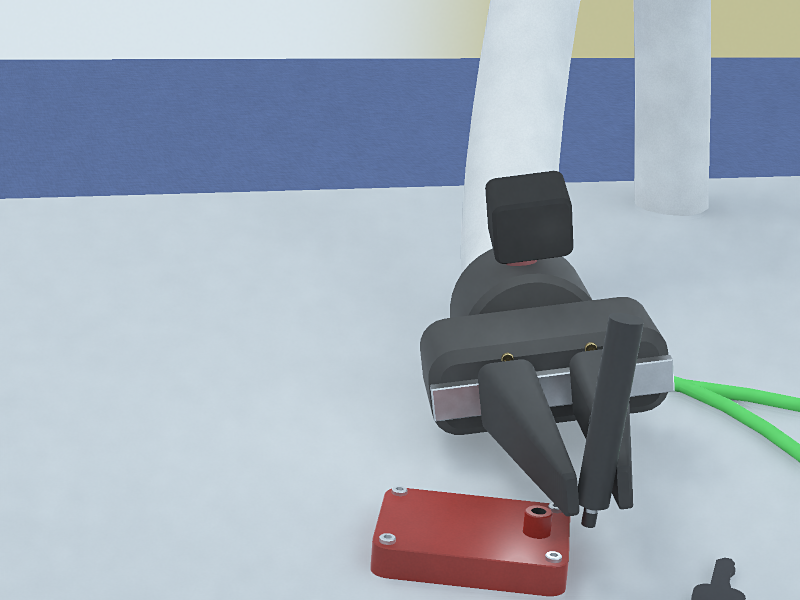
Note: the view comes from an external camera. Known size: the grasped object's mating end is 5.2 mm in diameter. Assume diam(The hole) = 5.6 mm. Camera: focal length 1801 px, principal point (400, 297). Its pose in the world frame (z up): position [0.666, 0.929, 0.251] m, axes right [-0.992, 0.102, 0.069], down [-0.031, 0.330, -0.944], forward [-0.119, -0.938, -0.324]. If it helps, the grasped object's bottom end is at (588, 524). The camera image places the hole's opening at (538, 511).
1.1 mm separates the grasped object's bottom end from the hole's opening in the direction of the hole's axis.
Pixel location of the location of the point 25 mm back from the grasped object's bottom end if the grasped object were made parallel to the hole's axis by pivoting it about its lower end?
(595, 460)
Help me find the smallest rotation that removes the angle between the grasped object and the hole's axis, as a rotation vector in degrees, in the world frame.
[-1, 4, 0]
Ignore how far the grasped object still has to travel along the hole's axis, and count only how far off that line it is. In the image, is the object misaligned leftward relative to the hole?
No
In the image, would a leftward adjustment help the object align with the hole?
Yes
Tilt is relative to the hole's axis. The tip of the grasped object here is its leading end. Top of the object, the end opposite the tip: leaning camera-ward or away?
Away
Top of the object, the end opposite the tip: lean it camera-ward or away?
Camera-ward
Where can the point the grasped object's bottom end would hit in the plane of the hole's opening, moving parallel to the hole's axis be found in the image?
(587, 527)
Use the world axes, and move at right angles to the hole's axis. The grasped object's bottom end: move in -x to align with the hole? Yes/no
no
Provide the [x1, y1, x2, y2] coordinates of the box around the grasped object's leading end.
[581, 521, 595, 528]
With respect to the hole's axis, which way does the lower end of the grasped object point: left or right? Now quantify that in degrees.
4 deg left
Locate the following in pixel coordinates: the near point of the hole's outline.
(538, 514)
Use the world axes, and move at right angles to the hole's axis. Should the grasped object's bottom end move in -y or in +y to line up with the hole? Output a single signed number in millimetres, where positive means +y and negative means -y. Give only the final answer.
-12.8
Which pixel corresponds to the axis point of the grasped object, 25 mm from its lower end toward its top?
(600, 460)
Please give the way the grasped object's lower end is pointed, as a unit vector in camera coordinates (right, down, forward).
[-0.14, 0.95, 0.29]
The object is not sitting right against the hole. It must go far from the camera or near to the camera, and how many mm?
Far from the camera, by 8.8 mm.
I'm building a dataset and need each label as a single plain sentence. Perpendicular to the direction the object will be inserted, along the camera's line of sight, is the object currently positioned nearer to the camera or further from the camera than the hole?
It is positioned nearer to the camera.
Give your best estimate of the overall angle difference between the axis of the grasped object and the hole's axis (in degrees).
4
